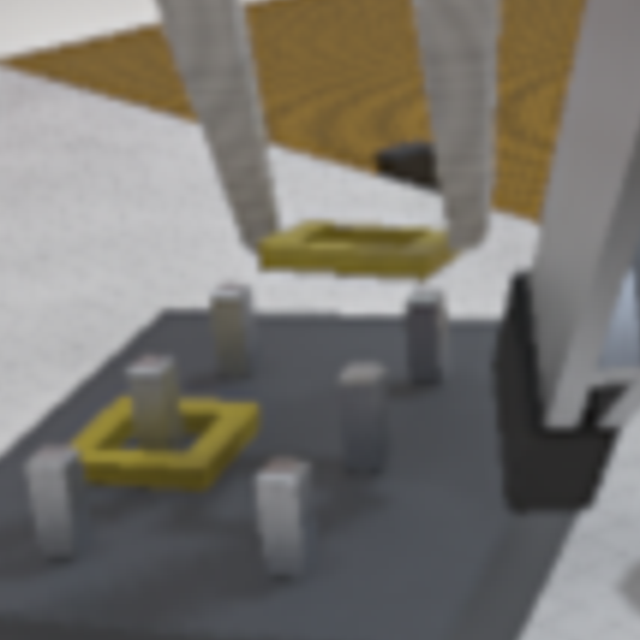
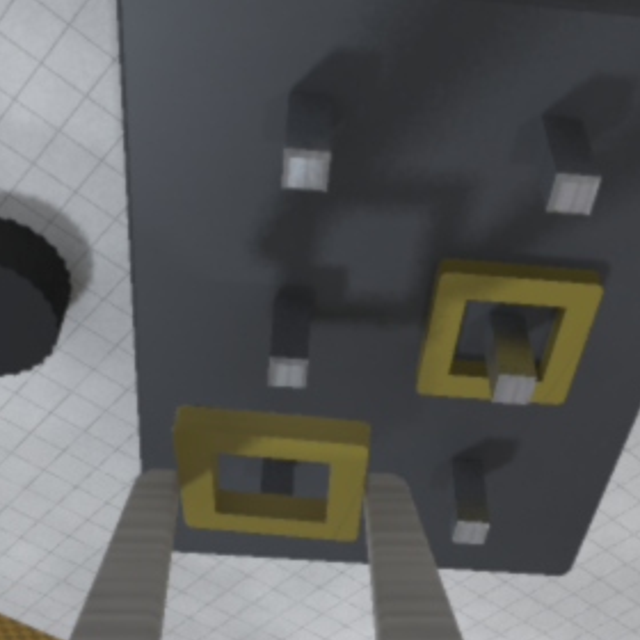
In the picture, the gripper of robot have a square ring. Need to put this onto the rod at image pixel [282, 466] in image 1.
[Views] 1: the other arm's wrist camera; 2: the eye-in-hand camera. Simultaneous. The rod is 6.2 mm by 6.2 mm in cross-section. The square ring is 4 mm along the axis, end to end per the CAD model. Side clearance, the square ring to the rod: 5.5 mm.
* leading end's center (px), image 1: (363, 263)
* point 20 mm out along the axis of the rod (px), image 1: (268, 340)
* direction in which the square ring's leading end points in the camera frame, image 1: [-0.01, 0.96, 0.29]
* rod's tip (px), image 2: (305, 173)
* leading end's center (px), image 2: (273, 464)
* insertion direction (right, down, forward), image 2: [0.00, -0.71, 0.71]
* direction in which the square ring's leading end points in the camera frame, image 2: [0.07, -0.81, 0.58]
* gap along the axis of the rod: 17.8 mm
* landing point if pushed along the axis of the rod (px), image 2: (278, 384)
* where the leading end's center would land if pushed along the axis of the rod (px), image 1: (372, 365)
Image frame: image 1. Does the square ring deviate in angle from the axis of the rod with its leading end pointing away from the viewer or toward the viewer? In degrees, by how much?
toward, 8 degrees
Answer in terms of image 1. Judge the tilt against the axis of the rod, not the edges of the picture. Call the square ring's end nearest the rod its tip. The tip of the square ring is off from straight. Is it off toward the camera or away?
toward
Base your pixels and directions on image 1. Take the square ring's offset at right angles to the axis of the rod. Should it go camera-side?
Yes.
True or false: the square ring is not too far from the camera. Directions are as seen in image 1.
False
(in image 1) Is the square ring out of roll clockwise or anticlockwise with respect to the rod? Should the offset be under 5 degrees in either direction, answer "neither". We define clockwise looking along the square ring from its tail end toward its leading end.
neither
